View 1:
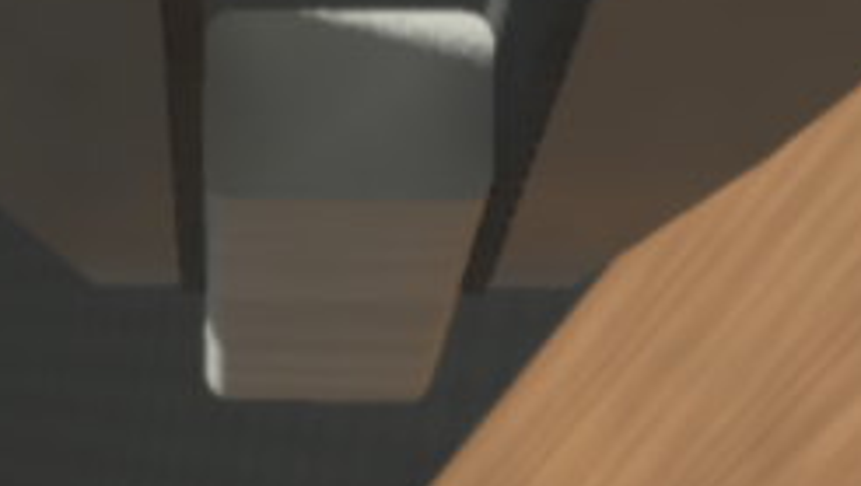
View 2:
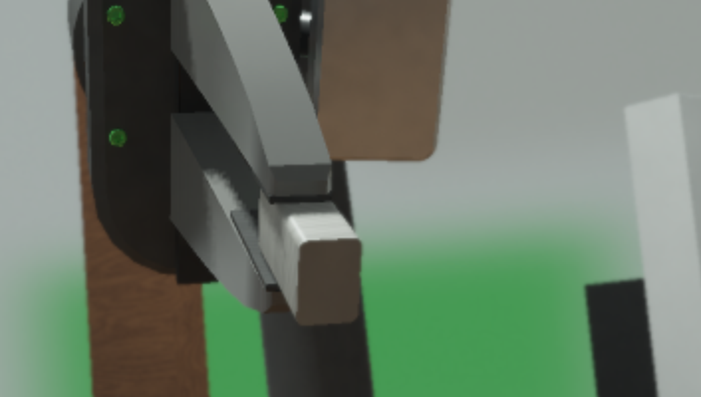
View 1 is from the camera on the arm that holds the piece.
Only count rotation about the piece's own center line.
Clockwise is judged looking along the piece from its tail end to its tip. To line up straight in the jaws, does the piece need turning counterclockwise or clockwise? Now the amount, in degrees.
1° counterclockwise
